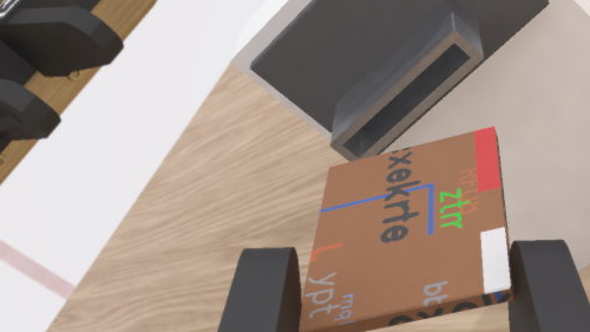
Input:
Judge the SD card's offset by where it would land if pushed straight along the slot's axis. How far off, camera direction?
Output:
1.7 mm too close to the camera.
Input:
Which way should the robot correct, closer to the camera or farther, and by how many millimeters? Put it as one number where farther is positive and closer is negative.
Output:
+1.7 mm
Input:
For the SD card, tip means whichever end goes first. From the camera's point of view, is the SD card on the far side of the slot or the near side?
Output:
The near side
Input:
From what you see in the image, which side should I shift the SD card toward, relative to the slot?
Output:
The left
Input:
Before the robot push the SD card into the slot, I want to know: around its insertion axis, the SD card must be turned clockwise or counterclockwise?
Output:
Counterclockwise
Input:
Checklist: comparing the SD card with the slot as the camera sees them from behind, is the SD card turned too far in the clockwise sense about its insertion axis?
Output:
Yes
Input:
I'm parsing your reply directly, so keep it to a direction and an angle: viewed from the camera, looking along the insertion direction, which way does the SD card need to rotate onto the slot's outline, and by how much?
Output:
counterclockwise 28.4°
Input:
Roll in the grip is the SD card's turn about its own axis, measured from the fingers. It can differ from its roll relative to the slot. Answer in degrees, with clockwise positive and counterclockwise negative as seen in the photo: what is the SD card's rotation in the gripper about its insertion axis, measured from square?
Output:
-16.9°
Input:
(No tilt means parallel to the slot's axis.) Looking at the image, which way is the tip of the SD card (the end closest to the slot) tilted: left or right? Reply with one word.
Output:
right
